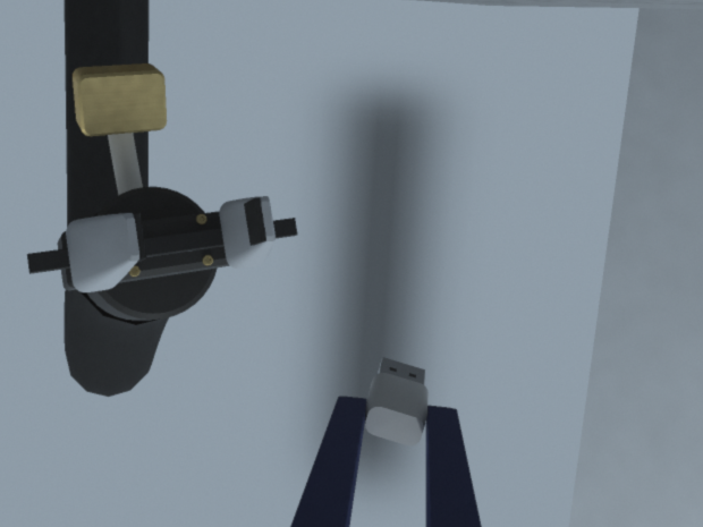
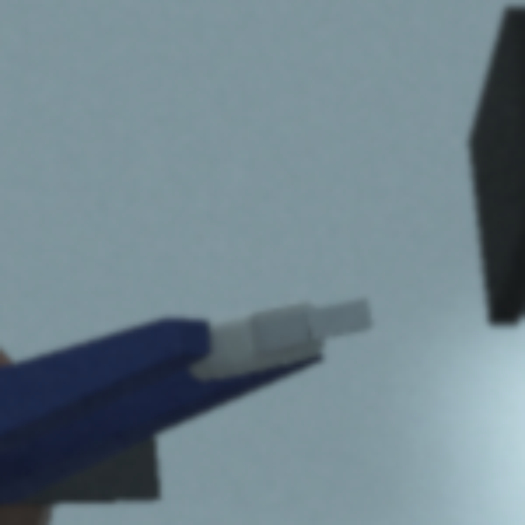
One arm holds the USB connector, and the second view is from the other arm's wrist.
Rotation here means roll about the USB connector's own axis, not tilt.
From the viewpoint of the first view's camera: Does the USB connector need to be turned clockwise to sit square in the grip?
no
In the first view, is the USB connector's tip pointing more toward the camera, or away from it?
away
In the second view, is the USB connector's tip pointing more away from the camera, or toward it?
toward
